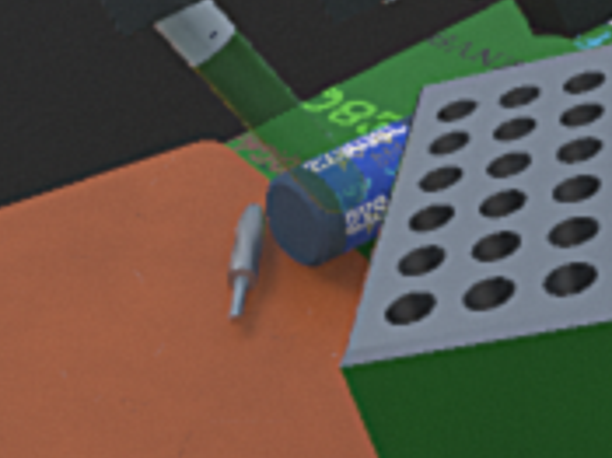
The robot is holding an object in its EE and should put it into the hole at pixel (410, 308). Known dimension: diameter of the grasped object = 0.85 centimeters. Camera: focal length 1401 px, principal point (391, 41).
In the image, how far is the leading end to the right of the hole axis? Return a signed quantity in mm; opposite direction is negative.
-2
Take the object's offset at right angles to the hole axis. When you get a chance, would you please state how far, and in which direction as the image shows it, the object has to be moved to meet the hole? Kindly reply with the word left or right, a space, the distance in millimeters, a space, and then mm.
right 2 mm
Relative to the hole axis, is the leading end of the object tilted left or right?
Right
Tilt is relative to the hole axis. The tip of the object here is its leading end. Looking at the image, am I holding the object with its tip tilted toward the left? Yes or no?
No
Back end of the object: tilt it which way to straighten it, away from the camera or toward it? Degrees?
Toward the camera, 7°
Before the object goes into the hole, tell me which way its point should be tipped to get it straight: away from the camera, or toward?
Away
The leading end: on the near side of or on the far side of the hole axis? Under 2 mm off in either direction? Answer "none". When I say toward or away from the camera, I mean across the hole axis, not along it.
Near side
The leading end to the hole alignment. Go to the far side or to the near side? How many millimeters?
Far side, 5 mm
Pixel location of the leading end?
(354, 204)
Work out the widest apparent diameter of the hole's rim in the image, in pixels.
55 px
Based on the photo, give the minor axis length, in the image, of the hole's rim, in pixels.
30 px
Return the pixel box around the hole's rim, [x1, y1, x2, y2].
[384, 291, 436, 325]
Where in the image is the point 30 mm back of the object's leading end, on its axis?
(229, 65)
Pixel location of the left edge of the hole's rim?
(384, 318)
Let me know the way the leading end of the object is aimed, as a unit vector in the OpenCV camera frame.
[0.62, 0.74, 0.27]
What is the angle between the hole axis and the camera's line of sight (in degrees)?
58 deg
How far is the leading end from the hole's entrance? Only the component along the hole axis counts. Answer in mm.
25 mm
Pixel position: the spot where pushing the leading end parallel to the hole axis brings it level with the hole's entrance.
(403, 329)
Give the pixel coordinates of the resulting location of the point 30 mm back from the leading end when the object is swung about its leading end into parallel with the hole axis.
(289, 38)
